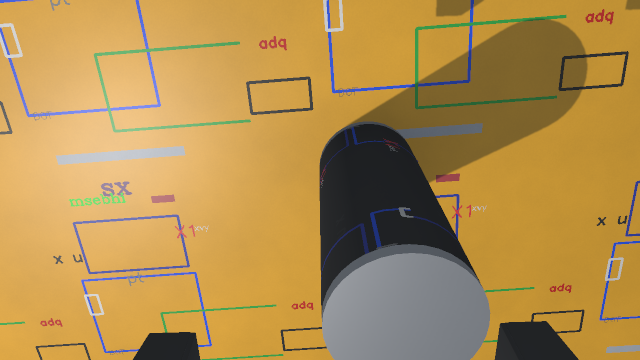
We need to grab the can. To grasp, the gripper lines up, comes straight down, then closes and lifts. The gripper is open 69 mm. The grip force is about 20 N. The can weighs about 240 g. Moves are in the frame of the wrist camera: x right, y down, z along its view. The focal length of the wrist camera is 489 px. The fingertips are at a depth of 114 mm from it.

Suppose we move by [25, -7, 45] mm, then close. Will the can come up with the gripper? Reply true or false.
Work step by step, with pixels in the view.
Open fingertips: [309, 283] and [522, 277]
Their height above the table: 125 mm
Way in: clear.
The fingers overlap it by 9 mm from their tips.
Width at the pads: 51 mm
Once gripped, the pads press on it about 10° from head-on.
Weight: about 240 g
Center of mass: [380, 223], 10 mm horizontally from the middle of where it's gripped
The pads can hold that.
Answer: true

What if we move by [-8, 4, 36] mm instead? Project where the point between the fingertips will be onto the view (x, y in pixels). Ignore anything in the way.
[313, 322]

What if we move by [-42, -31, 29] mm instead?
[197, 209]
